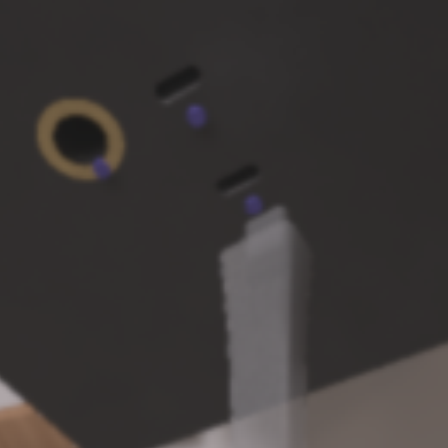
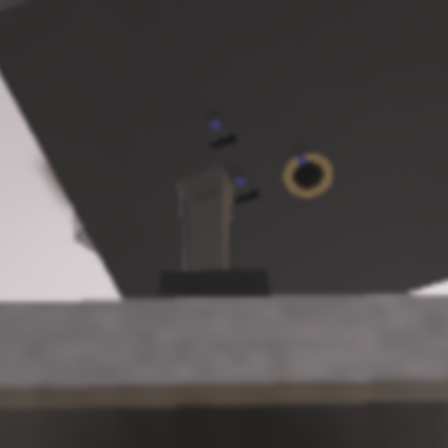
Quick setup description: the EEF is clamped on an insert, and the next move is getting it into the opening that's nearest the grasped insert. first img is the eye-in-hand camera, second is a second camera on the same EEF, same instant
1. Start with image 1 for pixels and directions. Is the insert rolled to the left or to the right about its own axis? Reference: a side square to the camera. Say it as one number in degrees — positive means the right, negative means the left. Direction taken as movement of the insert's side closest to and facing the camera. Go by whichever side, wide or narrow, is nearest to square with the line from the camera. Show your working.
Across its tip, its midline runs from [247, 229] to [286, 208]
Square to the camera, that would run from [243, 219] to [289, 218]
So it's rolled about 30° to the left
So: -30

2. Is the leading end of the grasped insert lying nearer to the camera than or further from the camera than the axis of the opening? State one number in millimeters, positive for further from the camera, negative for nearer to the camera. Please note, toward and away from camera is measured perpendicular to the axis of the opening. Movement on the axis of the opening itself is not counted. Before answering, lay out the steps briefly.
Image 1: tip at [266, 219], opening at [238, 180]
Image 2: tip at [205, 170], opening at [223, 141]
Let g be the gap along the axis, d the offset away from image 1's camera, and s the offset to the right in image 1
s ≈ 3.3 mm
In image 1 it looks 3.9 mm out along the axis: 0.6 g + 0.8 d - 0.02 s = 3.9
In image 2 it looks 5.3 mm out along the axis: 0.43 g - 0.89 d - 0.16 s = 5.3
Solving: g = 9.3 mm, d = -2.0 mm
So: -2.0

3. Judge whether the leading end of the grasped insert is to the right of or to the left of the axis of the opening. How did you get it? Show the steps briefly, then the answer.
Tip at [266, 219], opening at [238, 180]
Gap along the axis ≈ 9.4 mm
Pushed straight in, it lands at [265, 164]
Its miss has a component of 27.7 px to the right
Scale that way ≈ 8.35 px/mm
Offset = 27.7 / 8.35 = 3.3 mm
So: Right

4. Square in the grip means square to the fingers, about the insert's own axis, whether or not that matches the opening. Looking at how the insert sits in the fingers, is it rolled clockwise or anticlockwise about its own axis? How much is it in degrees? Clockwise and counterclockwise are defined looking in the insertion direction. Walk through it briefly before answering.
Across its tip, its midline runs from [247, 229] to [286, 208]
Square in the fingers, that would run from [244, 222] to [288, 216]
So it's rolled about 23° anticlockwise
So: 23° anticlockwise

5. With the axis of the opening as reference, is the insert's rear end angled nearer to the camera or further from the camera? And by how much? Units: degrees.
1° nearer

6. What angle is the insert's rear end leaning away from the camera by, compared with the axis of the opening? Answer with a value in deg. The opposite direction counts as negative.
-1
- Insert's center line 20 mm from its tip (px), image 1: [267, 349]
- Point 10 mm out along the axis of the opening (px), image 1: [237, 238]
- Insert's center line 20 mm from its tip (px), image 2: [206, 227]
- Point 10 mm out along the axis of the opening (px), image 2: [224, 164]
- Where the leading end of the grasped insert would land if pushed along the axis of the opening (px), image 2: [205, 149]
